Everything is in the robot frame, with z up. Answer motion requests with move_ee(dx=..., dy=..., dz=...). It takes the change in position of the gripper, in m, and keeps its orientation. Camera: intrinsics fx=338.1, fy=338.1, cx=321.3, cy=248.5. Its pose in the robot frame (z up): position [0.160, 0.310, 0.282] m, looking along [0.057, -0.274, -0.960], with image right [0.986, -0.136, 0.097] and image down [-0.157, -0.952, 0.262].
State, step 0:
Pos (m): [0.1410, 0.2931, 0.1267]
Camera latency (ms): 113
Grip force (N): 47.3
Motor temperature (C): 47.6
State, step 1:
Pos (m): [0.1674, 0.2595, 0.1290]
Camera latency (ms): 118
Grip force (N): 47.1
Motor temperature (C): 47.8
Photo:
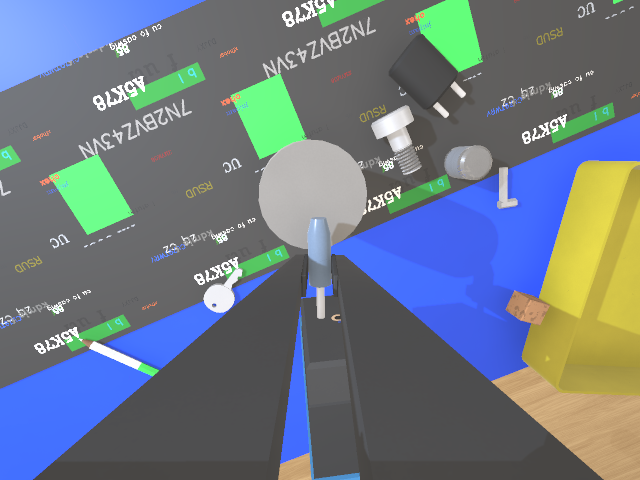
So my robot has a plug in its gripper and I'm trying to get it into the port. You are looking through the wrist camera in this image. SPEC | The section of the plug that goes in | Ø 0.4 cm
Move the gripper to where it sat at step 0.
move_ee(dx=-0.0264, dy=0.0336, dz=-0.0023)
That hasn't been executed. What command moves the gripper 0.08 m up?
move_ee(dx=0.0000, dy=0.0000, dz=0.0800)
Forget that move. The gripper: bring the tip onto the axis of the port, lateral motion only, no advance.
move_ee(dx=0.0095, dy=-0.0007, dz=-0.0085)
